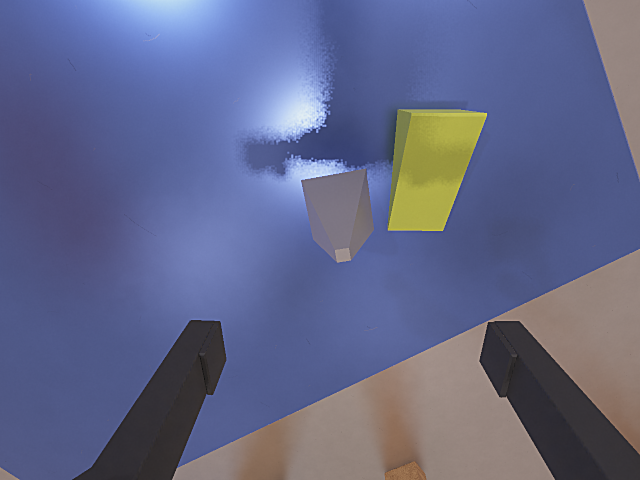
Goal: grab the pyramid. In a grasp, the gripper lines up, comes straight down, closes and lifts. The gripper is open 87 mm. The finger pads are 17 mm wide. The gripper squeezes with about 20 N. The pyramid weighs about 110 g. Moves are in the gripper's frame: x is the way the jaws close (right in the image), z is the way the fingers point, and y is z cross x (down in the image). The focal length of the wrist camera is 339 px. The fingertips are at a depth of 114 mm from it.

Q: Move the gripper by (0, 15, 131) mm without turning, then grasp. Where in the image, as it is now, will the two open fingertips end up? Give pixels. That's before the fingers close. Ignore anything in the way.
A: (278, 233) and (401, 233)

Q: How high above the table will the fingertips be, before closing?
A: 64 mm

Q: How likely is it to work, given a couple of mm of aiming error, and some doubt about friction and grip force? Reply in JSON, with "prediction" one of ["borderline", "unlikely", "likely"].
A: {"prediction": "likely"}
